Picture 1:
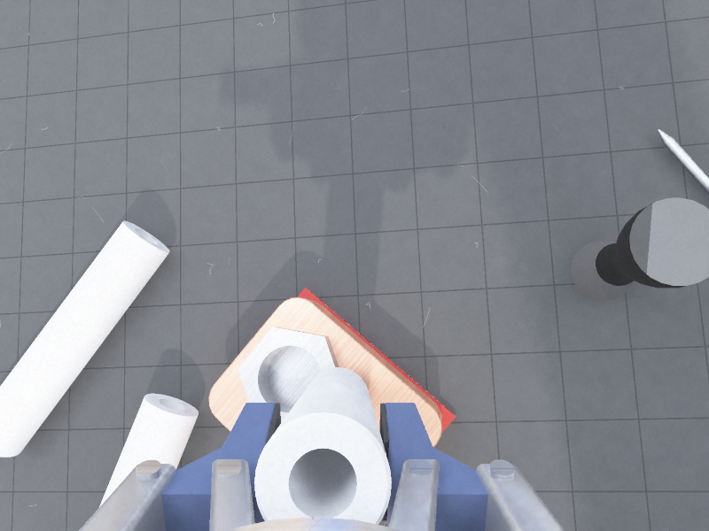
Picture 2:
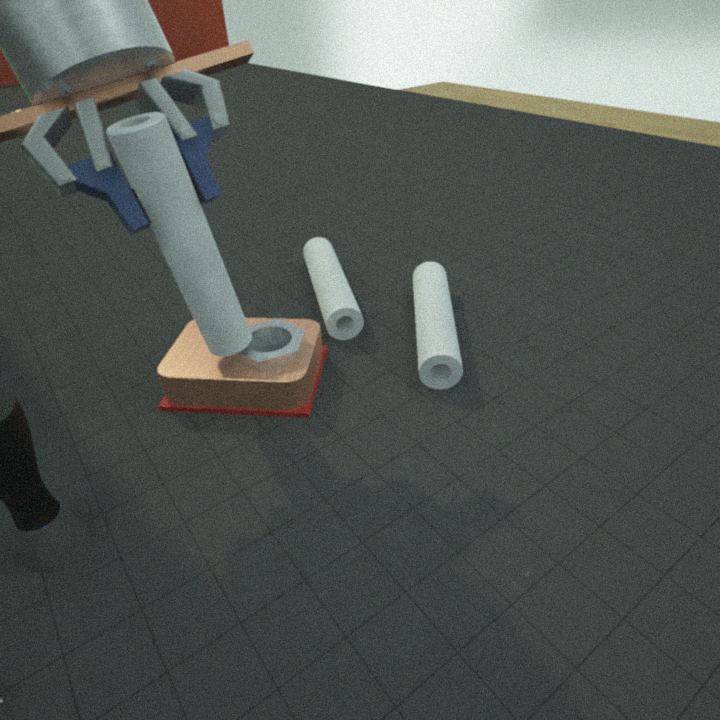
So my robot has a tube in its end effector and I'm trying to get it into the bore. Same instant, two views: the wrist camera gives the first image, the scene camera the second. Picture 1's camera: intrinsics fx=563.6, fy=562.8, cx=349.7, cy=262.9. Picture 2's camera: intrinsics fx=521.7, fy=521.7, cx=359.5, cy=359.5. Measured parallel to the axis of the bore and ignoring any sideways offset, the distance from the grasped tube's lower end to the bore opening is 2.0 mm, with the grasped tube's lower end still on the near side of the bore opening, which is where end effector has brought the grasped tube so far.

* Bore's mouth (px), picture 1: [289, 378]
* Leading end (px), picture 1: [337, 399]
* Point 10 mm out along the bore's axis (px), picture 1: [282, 381]
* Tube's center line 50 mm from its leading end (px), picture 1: [333, 422]
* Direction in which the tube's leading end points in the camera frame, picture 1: [0.00, 0.11, 0.99]
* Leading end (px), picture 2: [230, 341]
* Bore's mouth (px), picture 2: [268, 339]
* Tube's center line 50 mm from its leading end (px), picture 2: [194, 259]
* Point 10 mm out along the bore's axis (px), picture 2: [266, 323]
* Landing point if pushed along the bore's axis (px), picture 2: [230, 345]
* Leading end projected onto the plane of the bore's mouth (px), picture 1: [338, 398]

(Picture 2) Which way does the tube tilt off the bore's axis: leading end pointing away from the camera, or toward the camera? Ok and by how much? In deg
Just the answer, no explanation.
Away, 2°

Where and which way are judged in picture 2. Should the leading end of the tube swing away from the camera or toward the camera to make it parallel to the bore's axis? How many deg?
Toward, 2°

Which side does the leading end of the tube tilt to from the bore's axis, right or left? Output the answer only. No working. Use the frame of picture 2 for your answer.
Right

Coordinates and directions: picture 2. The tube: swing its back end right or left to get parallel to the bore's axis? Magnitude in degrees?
Right, 9°

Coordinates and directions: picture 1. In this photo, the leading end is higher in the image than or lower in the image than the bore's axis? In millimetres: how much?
Lower, 7.1 mm
